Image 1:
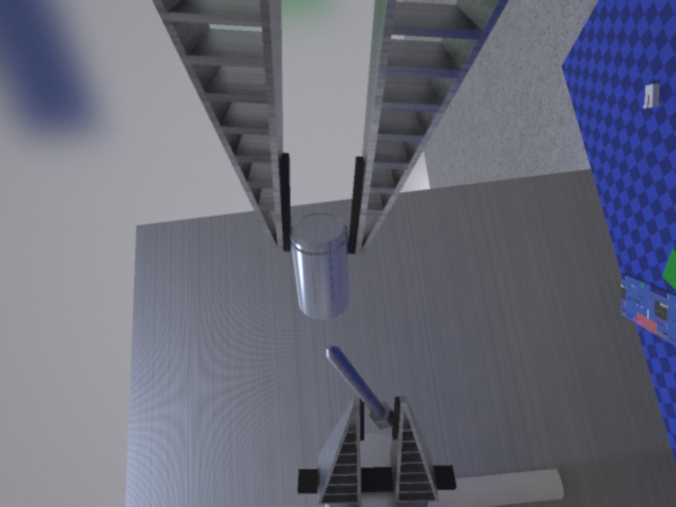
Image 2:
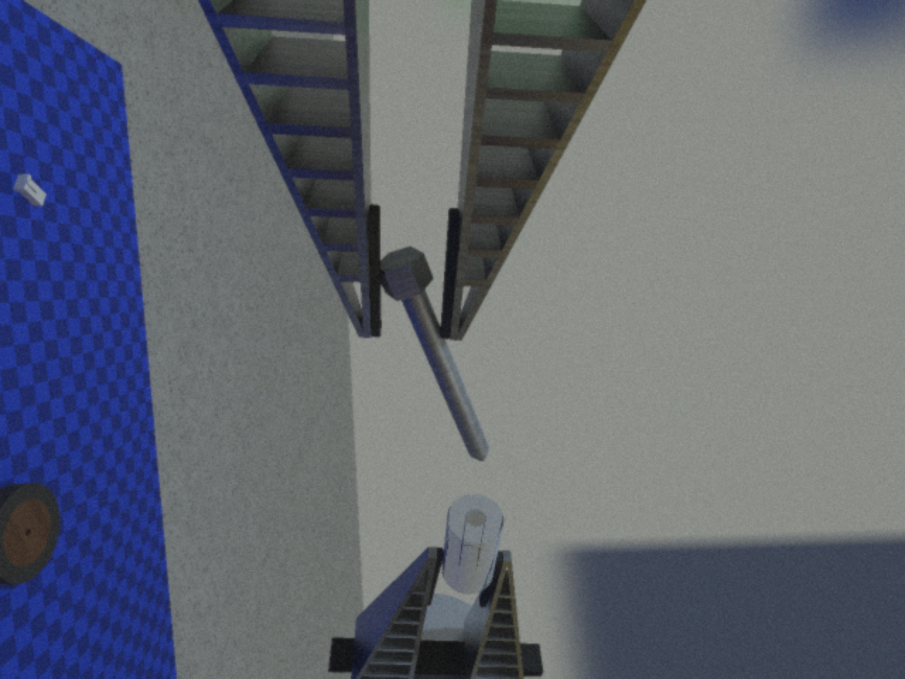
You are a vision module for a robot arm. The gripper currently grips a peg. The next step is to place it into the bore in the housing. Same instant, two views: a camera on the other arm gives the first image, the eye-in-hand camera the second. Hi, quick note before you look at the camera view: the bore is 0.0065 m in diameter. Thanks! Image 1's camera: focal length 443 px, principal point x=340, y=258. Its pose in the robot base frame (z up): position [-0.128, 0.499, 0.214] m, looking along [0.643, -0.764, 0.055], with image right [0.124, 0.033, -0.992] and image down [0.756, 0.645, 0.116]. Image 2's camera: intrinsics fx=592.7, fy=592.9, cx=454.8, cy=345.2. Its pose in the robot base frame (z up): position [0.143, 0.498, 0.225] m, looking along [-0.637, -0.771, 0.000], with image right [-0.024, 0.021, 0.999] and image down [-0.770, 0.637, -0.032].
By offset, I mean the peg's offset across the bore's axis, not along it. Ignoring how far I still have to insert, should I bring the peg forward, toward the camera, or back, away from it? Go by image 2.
I should bring it forward.

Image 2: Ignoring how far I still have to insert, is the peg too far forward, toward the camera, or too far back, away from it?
It's too far back.

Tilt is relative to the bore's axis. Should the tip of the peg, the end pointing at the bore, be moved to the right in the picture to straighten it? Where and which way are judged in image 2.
No

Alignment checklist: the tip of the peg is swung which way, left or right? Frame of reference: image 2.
right

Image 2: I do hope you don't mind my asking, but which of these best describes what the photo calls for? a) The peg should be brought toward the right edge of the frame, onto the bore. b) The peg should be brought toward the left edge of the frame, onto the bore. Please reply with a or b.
a

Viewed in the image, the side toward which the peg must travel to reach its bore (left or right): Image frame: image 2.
Right

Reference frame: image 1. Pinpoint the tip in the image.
x=329, y=347

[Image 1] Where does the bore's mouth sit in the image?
x=324, y=300

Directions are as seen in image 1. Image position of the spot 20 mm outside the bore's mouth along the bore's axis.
x=326, y=337

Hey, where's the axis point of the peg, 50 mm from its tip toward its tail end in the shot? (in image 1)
x=373, y=403

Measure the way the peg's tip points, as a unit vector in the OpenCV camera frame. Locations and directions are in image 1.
[-0.39, -0.65, -0.65]

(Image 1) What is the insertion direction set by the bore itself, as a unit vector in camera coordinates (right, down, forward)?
[-0.03, -0.76, -0.65]

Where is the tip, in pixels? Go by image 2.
x=482, y=458

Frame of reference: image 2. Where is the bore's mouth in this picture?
x=475, y=517

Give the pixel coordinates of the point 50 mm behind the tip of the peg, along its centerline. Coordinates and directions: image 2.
x=423, y=320

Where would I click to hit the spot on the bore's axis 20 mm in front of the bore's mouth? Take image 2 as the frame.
x=481, y=477

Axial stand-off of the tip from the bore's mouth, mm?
27.4 mm

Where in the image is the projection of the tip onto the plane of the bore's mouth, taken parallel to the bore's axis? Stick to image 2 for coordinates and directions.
x=473, y=514

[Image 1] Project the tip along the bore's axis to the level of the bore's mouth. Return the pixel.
x=325, y=298
